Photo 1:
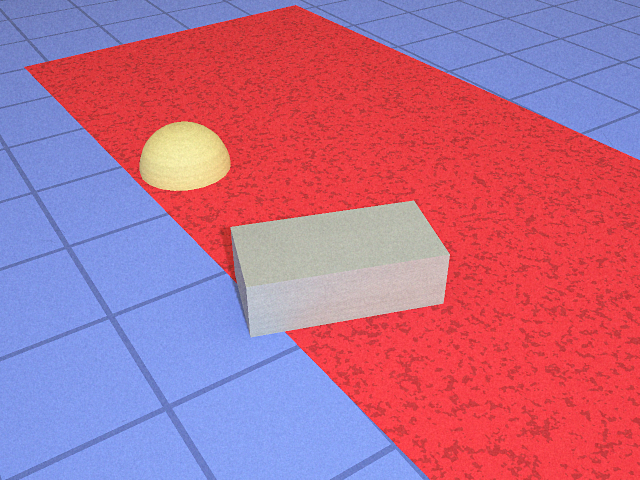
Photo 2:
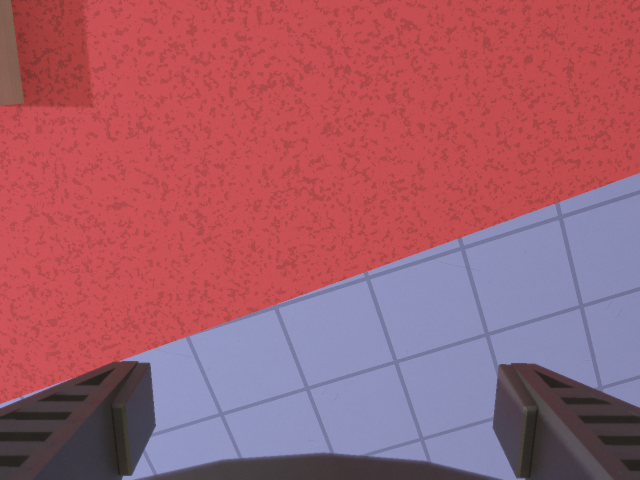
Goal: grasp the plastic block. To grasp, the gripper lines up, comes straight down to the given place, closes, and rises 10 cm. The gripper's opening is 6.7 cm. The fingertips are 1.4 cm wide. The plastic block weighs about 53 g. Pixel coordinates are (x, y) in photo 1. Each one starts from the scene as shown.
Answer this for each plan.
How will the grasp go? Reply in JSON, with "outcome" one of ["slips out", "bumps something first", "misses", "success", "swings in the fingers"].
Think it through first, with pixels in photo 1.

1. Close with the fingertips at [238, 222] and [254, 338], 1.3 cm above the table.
Way in: clear.
The fingers overlap it by 1.0 cm from their tips.
Width at the pads: 3.6 cm
Once gripped, the pads press on it head-on.
Weight: about 53 g
Center of mass: [336, 265], 3.3 cm horizontally from the middle of where it's gripped
The pads can hold that.
Answer: {"outcome": "success"}

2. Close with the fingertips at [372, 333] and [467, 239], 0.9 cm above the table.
Way in: clear.
The fingers overlap it by 1.3 cm from their tips.
They meet a corner or a slope.
That's too steep for friction to hold.
Answer: {"outcome": "slips out"}
